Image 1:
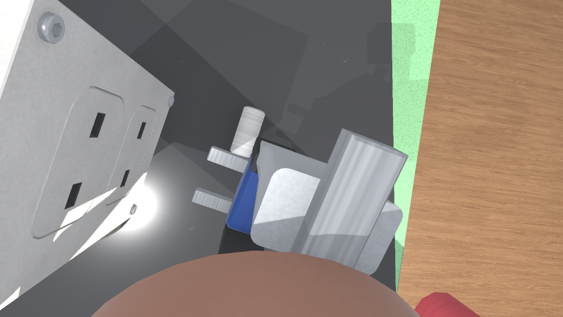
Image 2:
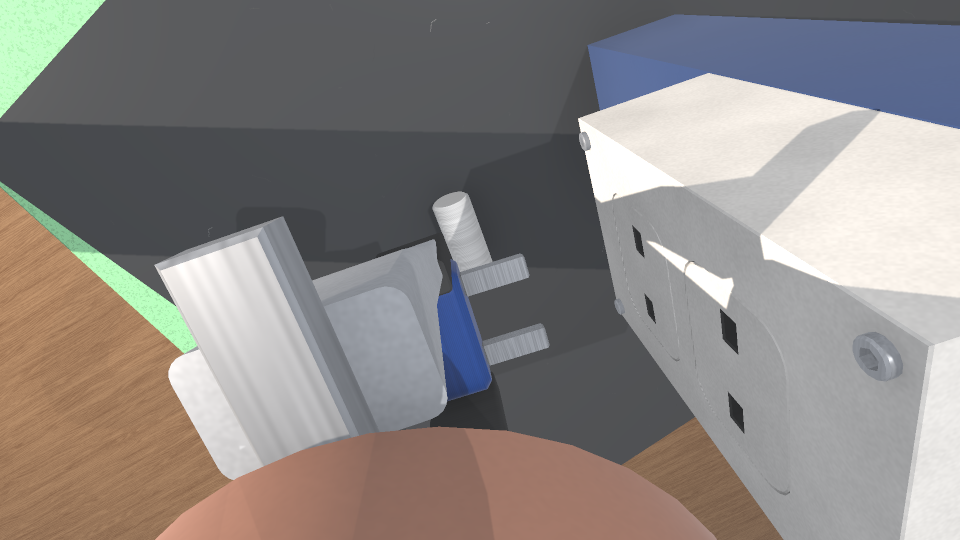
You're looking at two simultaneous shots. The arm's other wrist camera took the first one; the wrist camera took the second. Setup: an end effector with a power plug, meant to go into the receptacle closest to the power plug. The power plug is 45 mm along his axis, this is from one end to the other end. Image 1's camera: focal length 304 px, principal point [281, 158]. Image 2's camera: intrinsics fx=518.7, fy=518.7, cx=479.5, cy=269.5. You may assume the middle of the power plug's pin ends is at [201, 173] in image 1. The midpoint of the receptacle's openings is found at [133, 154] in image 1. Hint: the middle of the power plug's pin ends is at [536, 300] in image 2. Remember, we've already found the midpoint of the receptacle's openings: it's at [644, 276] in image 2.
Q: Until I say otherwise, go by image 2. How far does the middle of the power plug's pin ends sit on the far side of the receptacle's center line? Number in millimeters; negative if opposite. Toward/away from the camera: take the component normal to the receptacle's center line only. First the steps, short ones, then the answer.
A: Image 2: leading end at [536, 300], receptacle at [644, 276]
Image 1: leading end at [201, 173], receptacle at [133, 154]
Let g be the gap along the axis, d the offset away from image 2's camera, and s the offset downward in image 2
s ≈ -3.4 mm
In image 2 it looks 29.9 mm out along the axis: 0.96 g + 0.26 d = 29.9
In image 1 it looks -1.3 mm across the axis (down is positive): -0.67 d - 0.74 s = -1.3
Solving: g = 29.6 mm, d = 5.7 mm
Final answer: +5.7

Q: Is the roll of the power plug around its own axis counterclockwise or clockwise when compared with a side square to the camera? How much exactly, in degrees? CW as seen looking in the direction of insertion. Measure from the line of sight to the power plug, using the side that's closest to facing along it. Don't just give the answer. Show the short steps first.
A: Across its leading end, its midline runs from [523, 254] to [549, 344]
Square to the camera, that would run from [521, 253] to [551, 348]
So it's rolled about 21° clockwise
Final answer: 21° clockwise

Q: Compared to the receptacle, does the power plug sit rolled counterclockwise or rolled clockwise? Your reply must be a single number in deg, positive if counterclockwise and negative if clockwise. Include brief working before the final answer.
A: Across its leading end, its midline runs from [523, 254] to [549, 344]
Matched to the receptacle, that would run from [525, 258] to [546, 339]
So it's rolled about 13° counterclockwise
Final answer: +13

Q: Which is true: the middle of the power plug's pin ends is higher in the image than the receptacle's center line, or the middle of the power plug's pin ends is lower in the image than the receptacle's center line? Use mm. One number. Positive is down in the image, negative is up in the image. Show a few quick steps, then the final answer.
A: Leading end at [536, 300], receptacle at [644, 276]
Gap along the axis ≈ 29.5 mm
Pushed straight in, it lands at [634, 266]
Its miss has a component of 12.2 px up in the image
Scale that way ≈ 3.62 px/mm
Offset = 12.2 / 3.62 = 3.4 mm
Final answer: -3.4

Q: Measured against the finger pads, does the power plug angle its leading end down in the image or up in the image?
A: down

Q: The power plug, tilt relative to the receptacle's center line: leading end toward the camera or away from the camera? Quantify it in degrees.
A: 1° away
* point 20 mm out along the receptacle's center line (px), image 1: [178, 169]
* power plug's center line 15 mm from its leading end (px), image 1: [231, 184]
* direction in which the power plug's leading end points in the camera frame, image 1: [-0.92, -0.35, -0.16]
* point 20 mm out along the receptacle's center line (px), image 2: [574, 300]
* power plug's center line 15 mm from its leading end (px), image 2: [486, 316]
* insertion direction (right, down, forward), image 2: [0.95, -0.33, -0.02]
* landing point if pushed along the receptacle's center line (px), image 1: [138, 153]
